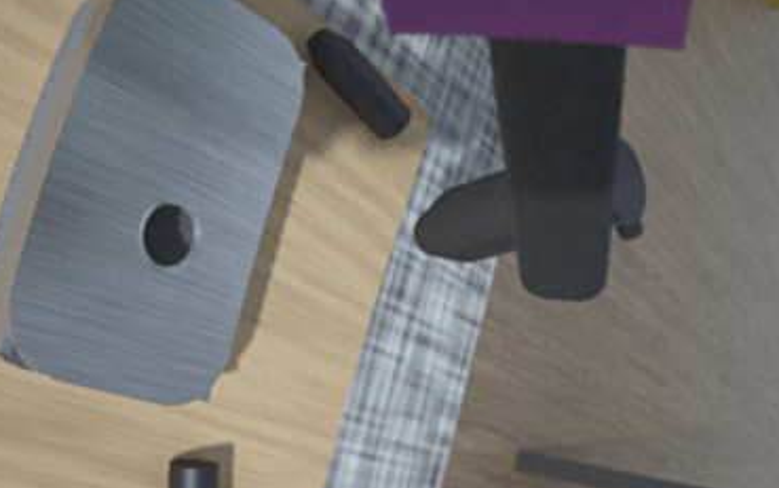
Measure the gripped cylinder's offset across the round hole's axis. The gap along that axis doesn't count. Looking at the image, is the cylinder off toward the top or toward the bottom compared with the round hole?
It's off toward the top of the image.
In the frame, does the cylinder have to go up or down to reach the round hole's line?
It has to go down in the frame.
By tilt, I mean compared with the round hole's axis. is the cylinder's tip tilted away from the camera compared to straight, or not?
yes
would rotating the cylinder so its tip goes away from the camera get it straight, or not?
no
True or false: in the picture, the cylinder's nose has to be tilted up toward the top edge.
True
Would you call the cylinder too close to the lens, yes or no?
No
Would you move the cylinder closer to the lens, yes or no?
Yes
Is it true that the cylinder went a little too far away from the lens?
Yes
